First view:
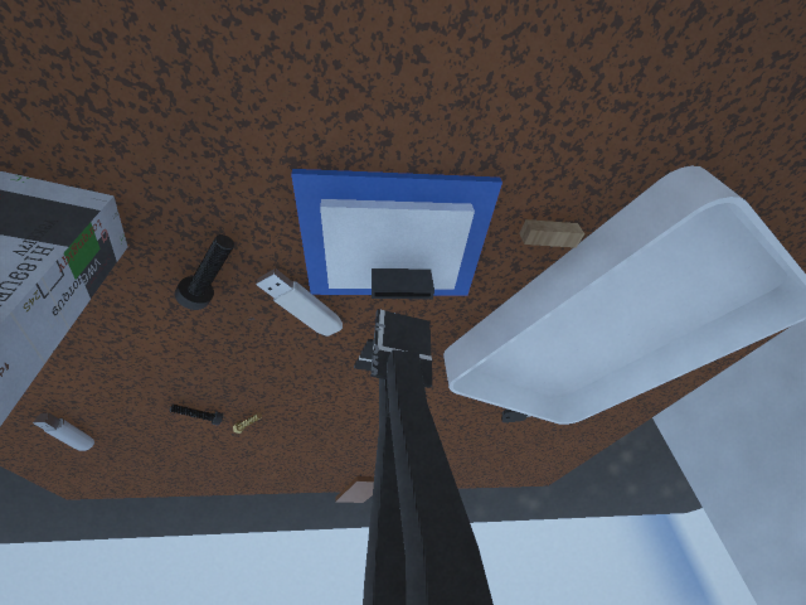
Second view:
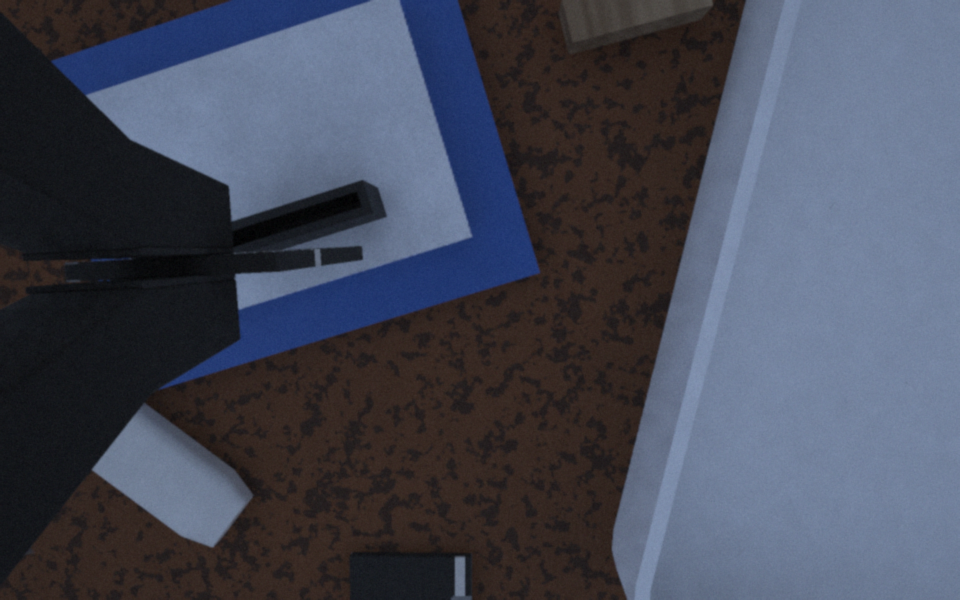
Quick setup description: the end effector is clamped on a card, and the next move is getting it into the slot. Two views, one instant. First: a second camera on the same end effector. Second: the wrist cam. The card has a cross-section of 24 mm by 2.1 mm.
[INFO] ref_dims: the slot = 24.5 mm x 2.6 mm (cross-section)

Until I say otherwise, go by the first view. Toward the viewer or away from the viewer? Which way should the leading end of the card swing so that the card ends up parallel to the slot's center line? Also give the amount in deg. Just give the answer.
1° toward
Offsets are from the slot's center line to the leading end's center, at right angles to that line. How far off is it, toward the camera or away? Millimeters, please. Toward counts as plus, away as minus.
-5.8 mm
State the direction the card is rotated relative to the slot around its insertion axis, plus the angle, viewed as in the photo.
clockwise, 14°
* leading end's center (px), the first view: (403, 316)
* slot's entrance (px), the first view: (402, 294)
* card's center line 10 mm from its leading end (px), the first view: (403, 334)
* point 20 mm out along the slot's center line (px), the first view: (406, 331)
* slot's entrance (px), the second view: (287, 221)
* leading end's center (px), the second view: (285, 256)
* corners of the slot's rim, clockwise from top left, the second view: (213, 236), (356, 191), (361, 206), (218, 252)
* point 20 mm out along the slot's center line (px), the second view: (240, 216)
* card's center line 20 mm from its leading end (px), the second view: (222, 262)
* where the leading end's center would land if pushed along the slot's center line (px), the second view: (299, 256)
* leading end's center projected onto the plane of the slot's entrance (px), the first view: (402, 303)
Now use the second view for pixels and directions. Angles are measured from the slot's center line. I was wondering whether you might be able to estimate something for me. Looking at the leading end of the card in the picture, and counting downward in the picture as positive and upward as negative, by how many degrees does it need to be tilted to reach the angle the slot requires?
+2°
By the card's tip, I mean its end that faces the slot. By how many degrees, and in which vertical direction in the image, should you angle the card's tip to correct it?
2° down
